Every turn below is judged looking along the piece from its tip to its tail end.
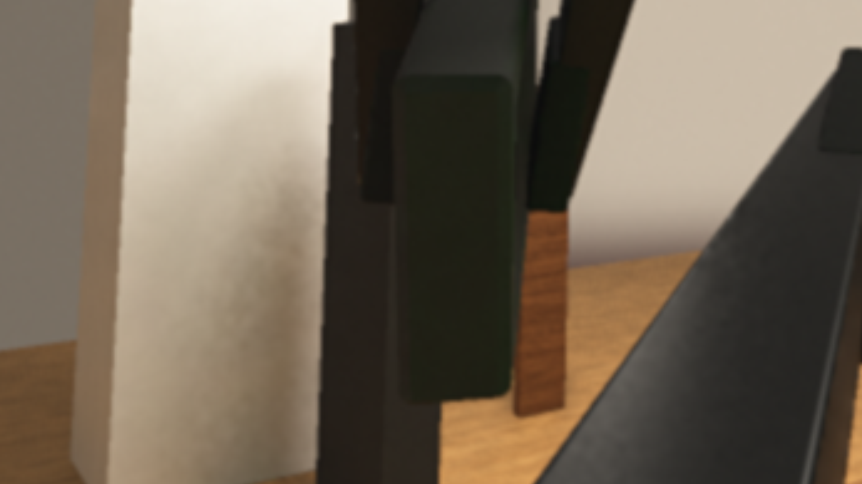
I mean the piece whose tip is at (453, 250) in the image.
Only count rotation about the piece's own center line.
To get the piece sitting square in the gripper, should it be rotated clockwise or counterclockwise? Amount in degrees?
8° clockwise
